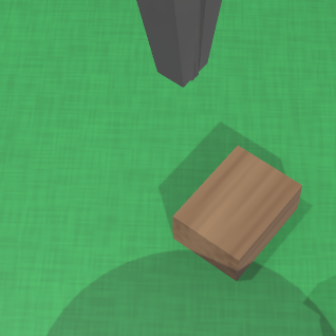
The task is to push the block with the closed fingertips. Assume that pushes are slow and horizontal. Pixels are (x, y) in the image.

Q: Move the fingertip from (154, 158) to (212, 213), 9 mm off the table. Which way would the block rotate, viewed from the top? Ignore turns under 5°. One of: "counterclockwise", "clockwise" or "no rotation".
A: counterclockwise
